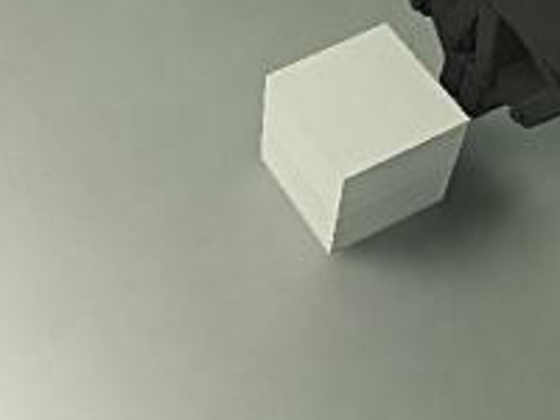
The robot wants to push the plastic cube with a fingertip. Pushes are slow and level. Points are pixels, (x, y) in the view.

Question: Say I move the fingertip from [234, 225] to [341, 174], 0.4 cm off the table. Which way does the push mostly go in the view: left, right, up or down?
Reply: right

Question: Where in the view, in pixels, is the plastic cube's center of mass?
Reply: [357, 139]

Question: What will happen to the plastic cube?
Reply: It slides along with almost no turn.
